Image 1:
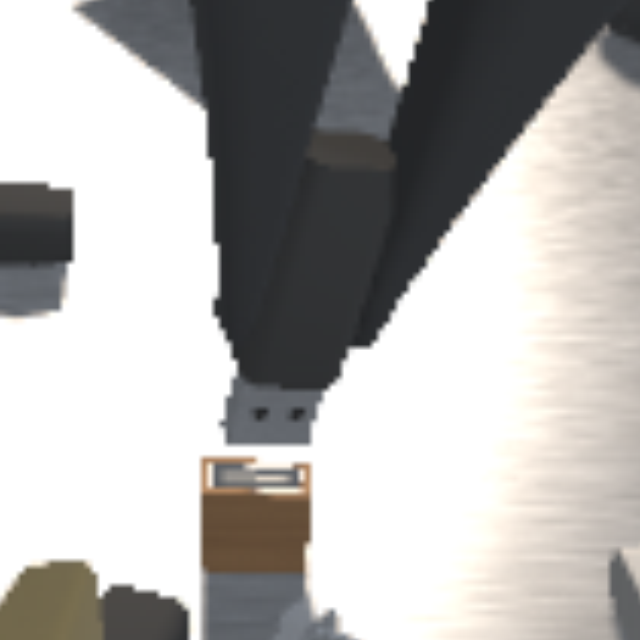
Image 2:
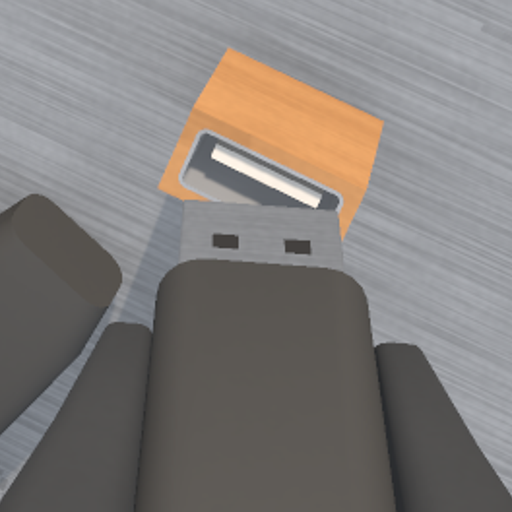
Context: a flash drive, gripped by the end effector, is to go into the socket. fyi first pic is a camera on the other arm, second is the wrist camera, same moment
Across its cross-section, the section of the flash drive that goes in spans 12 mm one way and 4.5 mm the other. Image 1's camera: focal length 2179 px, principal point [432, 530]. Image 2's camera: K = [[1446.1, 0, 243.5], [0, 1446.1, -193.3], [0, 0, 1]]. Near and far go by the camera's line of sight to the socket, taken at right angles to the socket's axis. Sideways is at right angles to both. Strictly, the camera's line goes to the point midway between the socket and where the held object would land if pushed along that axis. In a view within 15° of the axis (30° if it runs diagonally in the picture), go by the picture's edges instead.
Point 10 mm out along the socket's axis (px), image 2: [236, 247]
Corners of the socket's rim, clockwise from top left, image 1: [211, 463], [301, 466], [300, 489], [209, 486]
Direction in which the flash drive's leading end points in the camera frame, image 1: [-0.27, 0.74, 0.61]
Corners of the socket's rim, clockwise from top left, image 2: [202, 130], [341, 197], [317, 248], [180, 181]
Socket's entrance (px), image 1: [255, 476]
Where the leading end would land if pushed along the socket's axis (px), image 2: [273, 190]
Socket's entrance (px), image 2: [260, 189]
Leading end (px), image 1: [264, 435]
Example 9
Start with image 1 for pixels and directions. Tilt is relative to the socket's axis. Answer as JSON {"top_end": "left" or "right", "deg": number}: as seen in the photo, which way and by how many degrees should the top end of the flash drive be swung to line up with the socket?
{"top_end": "left", "deg": 12}
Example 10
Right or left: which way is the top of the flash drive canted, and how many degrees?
Right, 12 degrees
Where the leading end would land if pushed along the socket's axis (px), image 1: [263, 474]
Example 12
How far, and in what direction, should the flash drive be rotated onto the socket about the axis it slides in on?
17 degrees clockwise
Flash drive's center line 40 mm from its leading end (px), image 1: [335, 191]
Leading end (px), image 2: [258, 229]
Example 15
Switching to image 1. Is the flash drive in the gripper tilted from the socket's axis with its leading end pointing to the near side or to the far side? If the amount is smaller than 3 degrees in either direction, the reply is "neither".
neither
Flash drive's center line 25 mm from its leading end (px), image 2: [261, 452]
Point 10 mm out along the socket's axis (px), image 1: [257, 419]
